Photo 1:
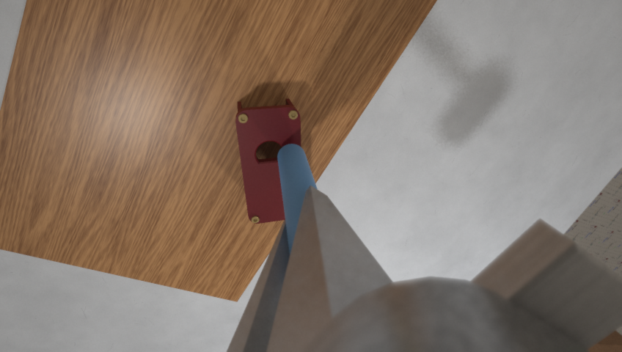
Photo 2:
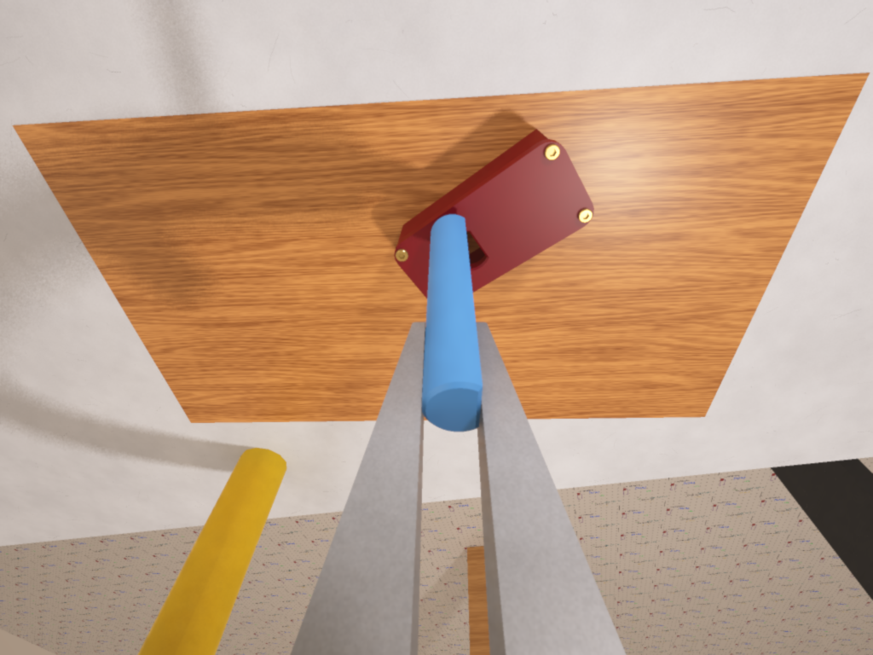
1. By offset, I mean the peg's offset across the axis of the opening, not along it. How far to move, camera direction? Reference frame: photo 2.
13.0 mm away from the camera.
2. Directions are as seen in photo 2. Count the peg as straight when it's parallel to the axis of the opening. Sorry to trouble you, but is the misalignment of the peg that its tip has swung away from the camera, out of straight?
No
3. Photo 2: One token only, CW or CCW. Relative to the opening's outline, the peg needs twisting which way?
CCW
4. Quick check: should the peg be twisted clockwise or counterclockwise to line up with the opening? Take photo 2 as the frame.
counterclockwise
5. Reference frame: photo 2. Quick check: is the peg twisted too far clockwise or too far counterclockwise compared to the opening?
clockwise
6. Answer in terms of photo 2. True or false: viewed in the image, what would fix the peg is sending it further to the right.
True
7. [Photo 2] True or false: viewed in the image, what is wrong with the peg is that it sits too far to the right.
False
